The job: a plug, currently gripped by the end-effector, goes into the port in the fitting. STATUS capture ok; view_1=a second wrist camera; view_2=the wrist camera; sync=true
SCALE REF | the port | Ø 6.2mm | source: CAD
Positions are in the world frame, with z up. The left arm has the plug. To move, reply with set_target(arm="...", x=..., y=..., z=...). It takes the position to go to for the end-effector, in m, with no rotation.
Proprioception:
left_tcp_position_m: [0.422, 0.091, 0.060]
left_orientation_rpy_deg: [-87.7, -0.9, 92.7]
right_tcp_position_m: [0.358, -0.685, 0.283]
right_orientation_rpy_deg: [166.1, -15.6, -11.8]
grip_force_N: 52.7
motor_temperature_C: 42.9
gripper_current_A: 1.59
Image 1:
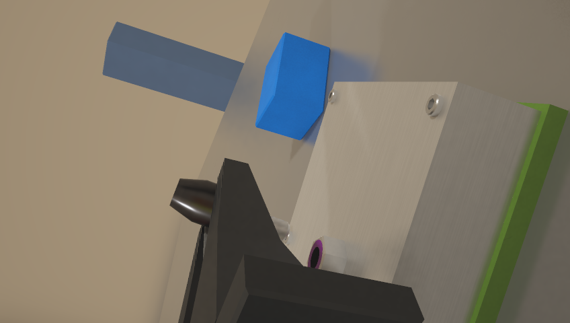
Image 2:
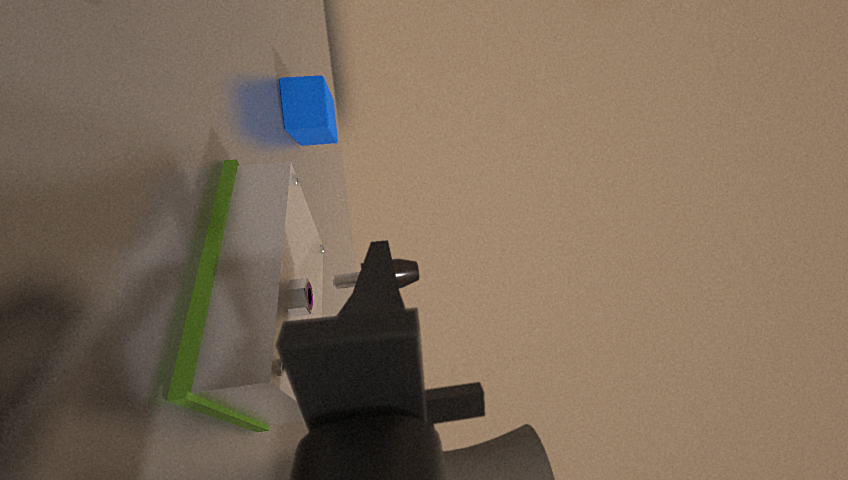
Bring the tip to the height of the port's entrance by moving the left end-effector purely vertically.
set_target(arm="left", x=0.422, y=0.091, z=0.052)
